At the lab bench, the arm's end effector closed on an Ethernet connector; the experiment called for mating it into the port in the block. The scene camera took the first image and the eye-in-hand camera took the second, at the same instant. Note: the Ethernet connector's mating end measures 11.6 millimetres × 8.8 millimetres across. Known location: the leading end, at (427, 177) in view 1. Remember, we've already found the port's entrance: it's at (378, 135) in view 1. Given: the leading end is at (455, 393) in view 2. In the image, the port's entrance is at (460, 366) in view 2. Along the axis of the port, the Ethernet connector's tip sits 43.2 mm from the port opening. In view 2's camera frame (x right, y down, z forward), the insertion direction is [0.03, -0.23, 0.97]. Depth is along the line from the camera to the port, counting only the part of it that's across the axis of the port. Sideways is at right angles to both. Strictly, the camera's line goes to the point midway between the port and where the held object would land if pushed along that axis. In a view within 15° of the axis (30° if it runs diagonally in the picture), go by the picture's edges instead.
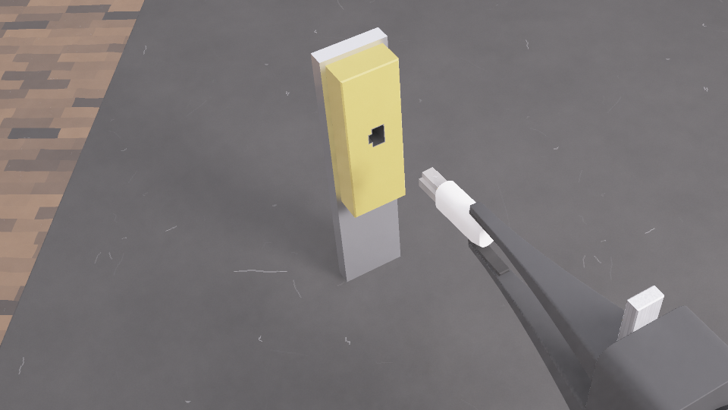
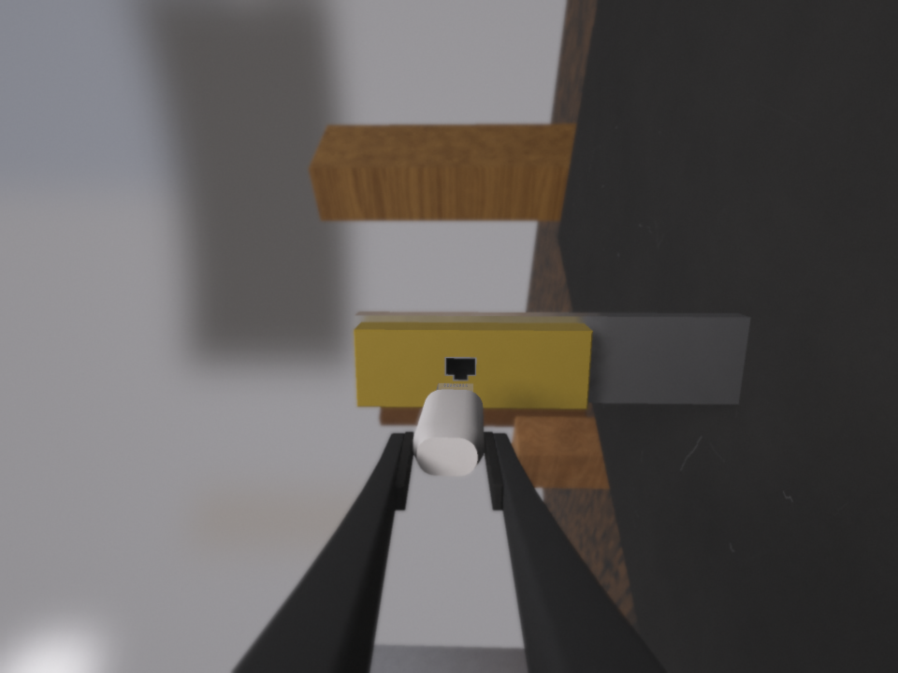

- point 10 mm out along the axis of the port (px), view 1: (387, 146)
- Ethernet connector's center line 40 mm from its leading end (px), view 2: (449, 440)
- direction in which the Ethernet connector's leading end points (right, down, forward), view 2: [0.05, -0.19, 0.98]
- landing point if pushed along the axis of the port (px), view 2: (457, 357)
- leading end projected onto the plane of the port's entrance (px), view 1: (384, 131)
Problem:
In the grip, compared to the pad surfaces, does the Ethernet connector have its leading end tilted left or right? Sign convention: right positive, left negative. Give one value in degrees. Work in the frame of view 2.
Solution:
+3
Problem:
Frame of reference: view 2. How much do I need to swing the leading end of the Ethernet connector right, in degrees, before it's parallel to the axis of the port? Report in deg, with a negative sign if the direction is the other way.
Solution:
-1
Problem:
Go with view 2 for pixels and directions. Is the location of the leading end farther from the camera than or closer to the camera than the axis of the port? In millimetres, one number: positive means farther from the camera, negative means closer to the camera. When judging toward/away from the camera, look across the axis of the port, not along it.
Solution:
-3.7
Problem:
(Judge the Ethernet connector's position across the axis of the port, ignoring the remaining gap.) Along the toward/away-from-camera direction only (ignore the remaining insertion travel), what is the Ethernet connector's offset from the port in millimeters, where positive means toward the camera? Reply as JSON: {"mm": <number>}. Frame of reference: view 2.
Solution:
{"mm": 3.7}
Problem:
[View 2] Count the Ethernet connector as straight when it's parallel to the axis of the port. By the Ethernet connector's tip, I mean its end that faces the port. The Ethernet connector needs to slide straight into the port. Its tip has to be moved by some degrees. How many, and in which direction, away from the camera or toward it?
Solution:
2 degrees, toward the camera.
